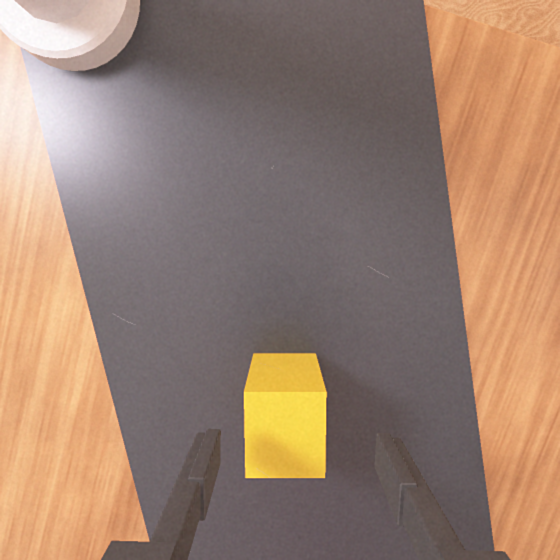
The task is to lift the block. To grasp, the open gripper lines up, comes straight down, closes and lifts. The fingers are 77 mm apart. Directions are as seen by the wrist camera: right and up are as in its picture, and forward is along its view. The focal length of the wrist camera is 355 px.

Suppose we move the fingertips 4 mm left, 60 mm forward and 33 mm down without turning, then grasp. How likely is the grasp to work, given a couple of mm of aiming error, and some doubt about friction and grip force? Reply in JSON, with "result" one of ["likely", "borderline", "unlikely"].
{"result": "unlikely"}
